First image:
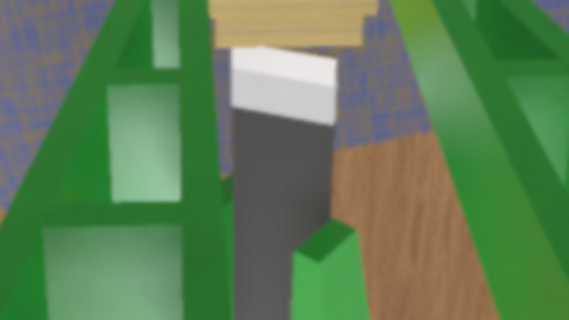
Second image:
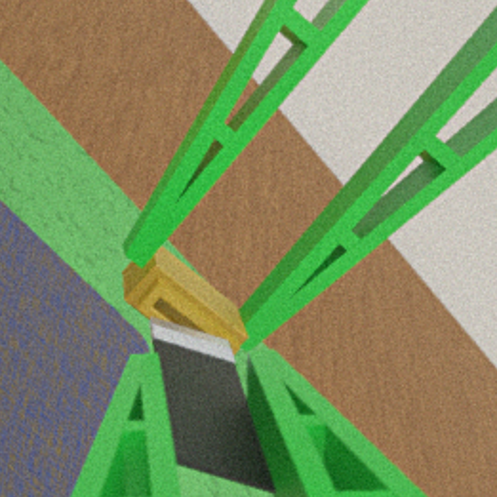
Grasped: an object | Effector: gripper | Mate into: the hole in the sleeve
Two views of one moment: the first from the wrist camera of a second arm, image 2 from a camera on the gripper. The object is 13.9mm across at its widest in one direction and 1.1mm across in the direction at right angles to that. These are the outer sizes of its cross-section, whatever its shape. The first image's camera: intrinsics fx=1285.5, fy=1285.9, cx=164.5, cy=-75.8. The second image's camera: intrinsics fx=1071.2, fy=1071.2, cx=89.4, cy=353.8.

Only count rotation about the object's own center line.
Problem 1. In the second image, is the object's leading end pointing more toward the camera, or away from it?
away
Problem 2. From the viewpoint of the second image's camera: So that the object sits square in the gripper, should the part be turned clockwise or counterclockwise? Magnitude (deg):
20° counterclockwise
